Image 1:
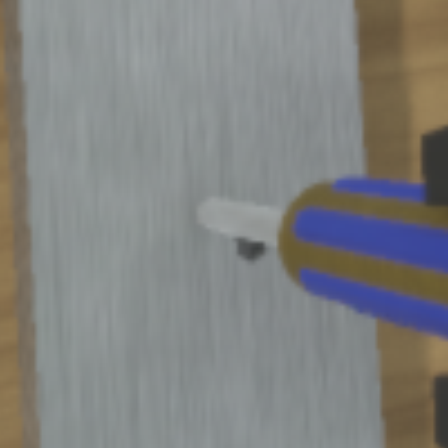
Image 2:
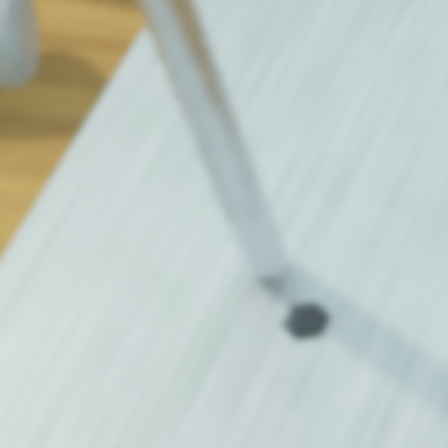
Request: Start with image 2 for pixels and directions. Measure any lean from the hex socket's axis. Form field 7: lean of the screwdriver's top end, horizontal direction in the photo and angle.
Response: Left, 5.5°
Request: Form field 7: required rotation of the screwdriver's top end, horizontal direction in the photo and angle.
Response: Right, 5.5°
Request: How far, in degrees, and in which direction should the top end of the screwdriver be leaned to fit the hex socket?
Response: 5.5° to the right
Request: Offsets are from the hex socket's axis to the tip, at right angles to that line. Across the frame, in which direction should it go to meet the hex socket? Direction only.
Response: right
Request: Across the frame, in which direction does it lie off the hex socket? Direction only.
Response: left
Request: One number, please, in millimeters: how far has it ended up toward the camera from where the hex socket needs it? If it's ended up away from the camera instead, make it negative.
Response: -7.0 mm
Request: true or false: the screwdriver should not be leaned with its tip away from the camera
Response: true
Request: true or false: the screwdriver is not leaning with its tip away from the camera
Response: false
